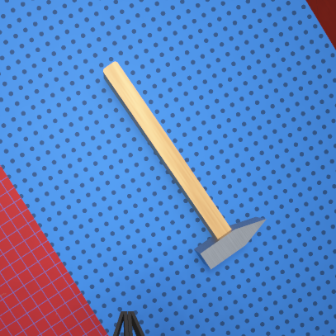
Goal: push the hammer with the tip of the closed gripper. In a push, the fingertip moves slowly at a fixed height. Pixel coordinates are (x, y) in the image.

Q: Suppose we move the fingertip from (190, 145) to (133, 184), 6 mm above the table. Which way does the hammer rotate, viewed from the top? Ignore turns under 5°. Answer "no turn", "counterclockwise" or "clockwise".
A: counterclockwise
